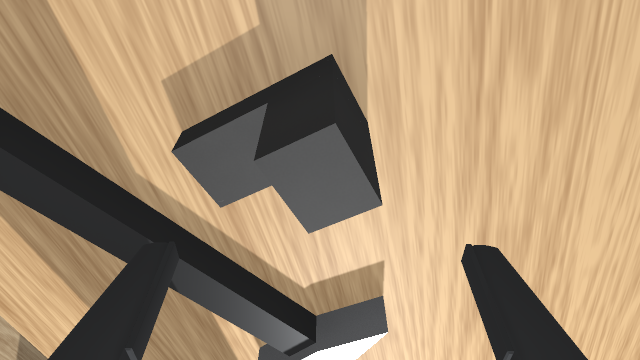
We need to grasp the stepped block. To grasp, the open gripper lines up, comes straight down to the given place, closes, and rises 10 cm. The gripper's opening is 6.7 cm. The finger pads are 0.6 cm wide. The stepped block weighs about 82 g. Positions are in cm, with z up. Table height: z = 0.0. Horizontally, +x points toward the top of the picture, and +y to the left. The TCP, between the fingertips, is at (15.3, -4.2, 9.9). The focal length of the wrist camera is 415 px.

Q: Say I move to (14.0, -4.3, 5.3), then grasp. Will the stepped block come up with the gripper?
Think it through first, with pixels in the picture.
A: Open fingertips: (226, 178) and (421, 179)
Their height above the table: 5.3 cm
Way in: clear.
The fingers overlap it by 0.6 cm from their tips.
Width at the pads: 3.5 cm
Once gripped, the pads press on it about 25° from head-on.
Weight: about 82 g
Center of mass: (292, 142), 1.3 cm horizontally from the middle of where it's gripped
The pads can hold that.
Answer: Yes.

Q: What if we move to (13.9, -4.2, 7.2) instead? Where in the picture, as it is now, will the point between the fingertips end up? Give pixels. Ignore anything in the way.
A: (320, 218)
